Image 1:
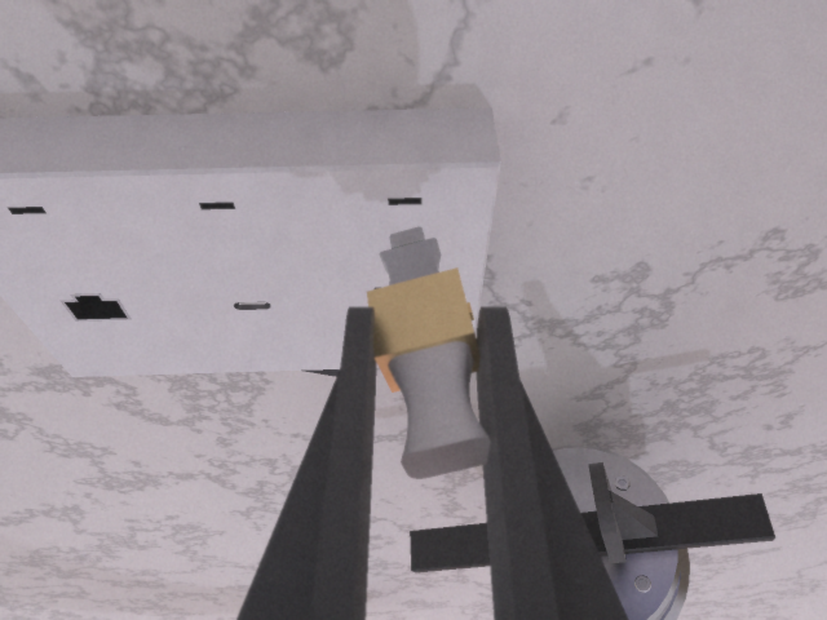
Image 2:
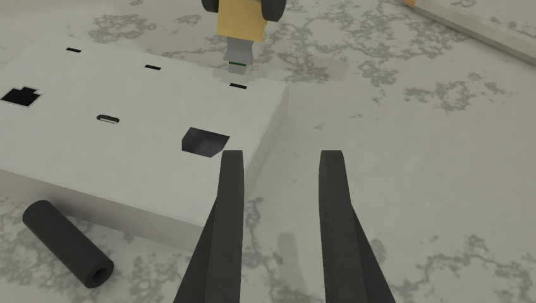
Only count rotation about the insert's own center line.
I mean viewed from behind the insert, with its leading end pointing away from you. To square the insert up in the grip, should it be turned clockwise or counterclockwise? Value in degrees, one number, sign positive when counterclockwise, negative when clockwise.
-13

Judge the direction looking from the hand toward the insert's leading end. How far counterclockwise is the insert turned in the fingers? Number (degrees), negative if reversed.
13

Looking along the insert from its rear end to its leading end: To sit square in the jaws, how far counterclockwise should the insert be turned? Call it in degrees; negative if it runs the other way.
-13

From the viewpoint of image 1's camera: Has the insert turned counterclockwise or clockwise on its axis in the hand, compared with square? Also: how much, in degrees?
13° counterclockwise
